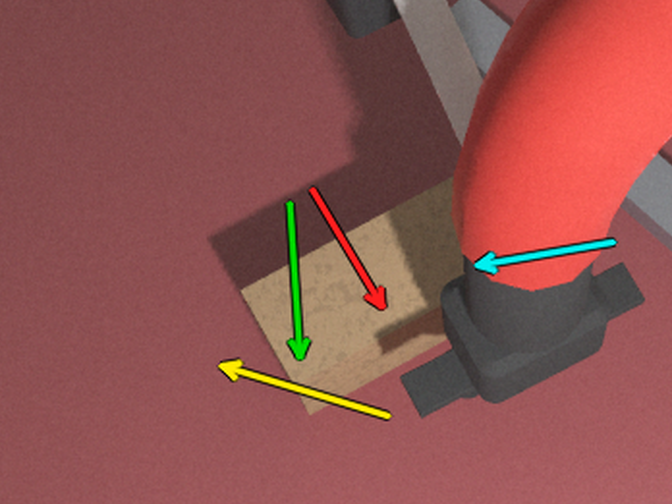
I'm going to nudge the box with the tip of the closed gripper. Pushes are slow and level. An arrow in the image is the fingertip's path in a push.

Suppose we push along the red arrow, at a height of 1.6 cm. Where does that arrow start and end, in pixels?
From [312, 190] to [382, 306]

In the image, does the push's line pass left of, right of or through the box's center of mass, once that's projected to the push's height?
Through it

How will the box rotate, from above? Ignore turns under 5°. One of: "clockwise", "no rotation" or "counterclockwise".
no rotation
